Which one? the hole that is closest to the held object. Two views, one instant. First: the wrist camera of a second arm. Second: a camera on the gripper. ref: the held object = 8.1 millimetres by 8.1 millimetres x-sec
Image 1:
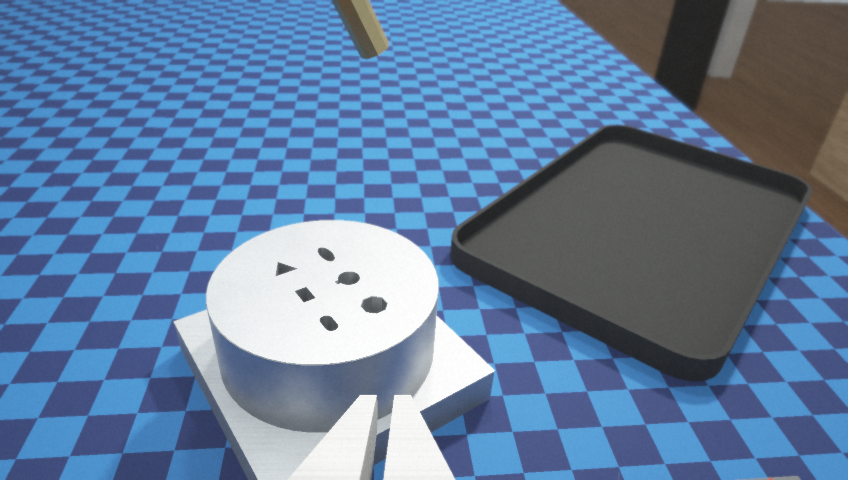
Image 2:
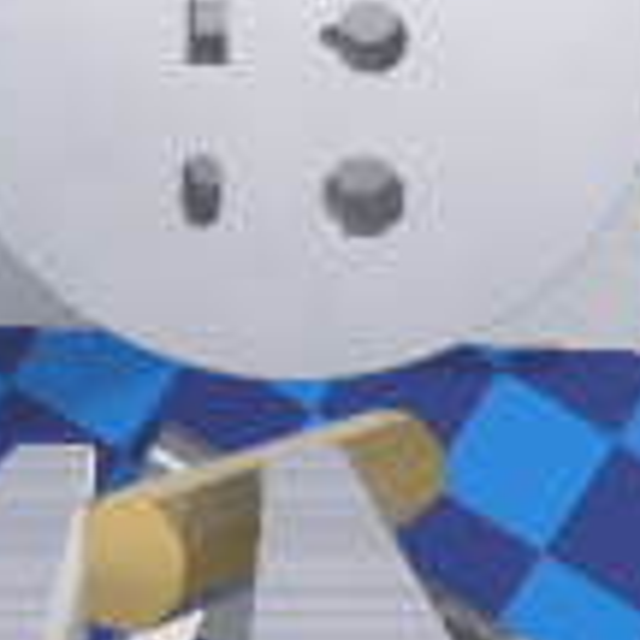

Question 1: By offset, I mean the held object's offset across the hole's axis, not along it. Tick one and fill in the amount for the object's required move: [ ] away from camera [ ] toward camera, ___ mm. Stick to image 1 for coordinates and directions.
Toward camera, 2 mm

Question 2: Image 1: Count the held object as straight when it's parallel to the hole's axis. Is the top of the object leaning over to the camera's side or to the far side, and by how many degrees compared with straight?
To the camera's side, 6 degrees.

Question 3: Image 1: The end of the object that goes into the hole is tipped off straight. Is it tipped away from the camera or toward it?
away

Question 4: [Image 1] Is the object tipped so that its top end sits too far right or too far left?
left

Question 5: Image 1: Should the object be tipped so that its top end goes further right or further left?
right
